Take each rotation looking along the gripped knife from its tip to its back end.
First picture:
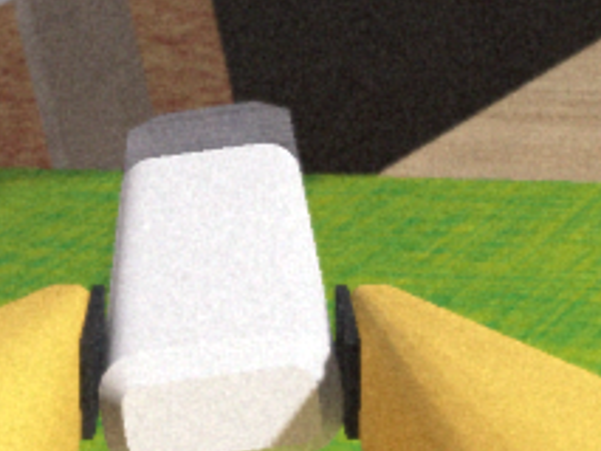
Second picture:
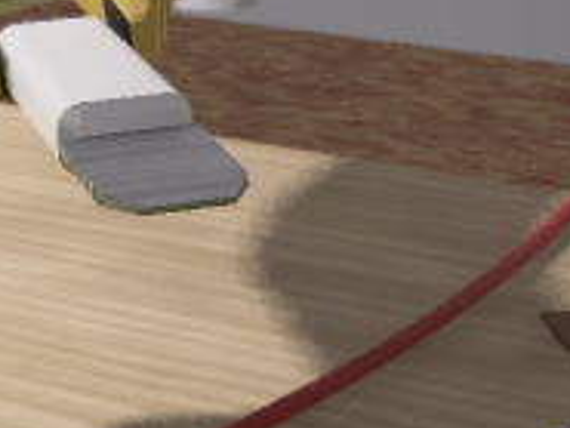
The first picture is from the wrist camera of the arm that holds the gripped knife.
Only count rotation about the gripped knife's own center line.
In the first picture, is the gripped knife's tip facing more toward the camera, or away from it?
Away
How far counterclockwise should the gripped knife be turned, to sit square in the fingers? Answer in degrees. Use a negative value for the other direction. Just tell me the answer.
8
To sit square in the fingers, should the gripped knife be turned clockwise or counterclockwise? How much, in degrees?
Counterclockwise, 8 degrees
